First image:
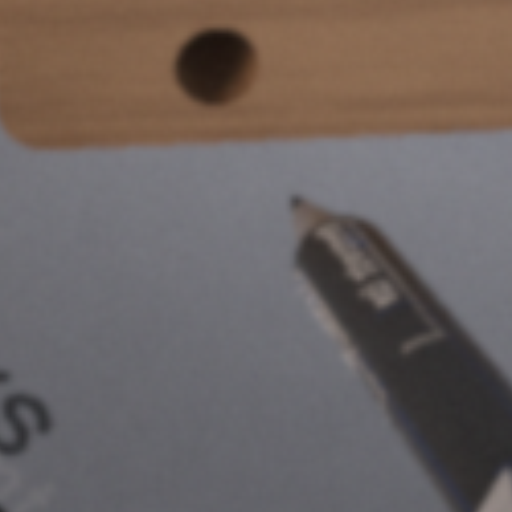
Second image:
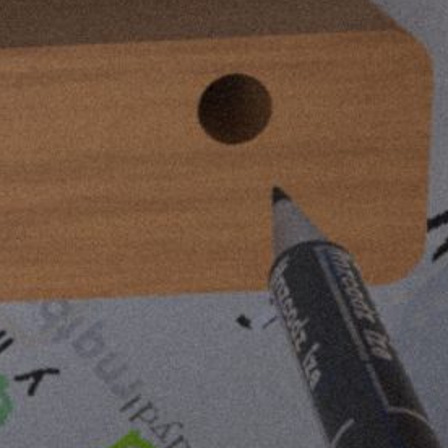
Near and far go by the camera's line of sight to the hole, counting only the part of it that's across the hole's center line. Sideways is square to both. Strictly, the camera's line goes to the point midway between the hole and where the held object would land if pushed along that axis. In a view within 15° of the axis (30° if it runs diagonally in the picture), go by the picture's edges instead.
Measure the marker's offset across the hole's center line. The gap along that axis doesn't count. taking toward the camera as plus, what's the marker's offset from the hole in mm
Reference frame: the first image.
-2 mm

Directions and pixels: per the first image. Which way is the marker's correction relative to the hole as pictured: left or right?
Left

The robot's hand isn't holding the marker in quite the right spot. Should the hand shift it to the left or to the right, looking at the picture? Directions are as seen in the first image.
It should shift it to the left.

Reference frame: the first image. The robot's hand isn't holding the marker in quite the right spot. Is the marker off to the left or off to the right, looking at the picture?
It's off to the right.

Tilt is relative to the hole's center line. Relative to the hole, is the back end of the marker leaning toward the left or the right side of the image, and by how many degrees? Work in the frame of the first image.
Toward the right side, 5 degrees

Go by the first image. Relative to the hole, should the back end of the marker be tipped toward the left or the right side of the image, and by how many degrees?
Toward the left side, 5 degrees

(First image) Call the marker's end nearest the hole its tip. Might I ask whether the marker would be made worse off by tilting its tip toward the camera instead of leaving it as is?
No
